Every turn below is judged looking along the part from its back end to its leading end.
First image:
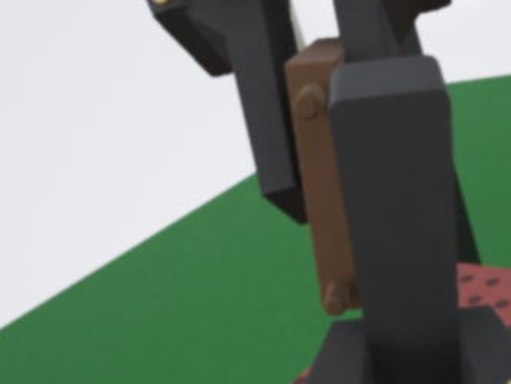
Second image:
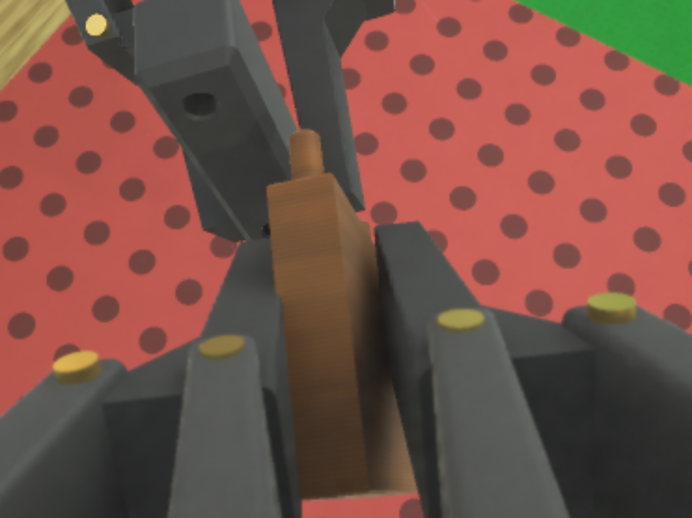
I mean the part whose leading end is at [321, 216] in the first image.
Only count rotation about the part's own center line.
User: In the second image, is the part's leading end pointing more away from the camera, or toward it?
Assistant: Away
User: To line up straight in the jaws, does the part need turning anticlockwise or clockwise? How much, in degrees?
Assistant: 11 degrees clockwise
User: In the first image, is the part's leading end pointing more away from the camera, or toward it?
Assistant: Toward
